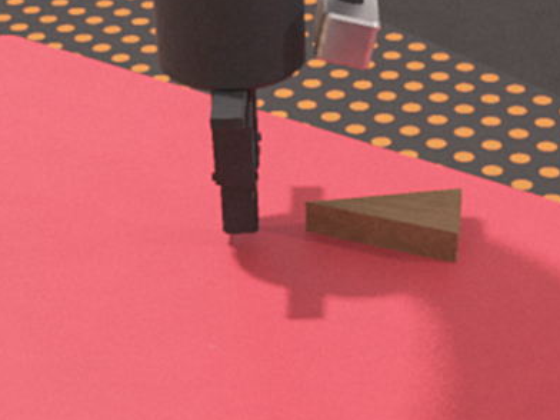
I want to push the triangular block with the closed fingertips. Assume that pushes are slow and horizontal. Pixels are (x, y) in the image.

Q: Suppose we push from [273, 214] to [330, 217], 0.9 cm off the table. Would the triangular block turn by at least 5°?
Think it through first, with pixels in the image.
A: In the image, it goes mostly right.
The center of mass is at [407, 221].
The push's line passes through the center of mass.
Pushing right, through the center of mass, slides it with almost no turn.
Answer: No.
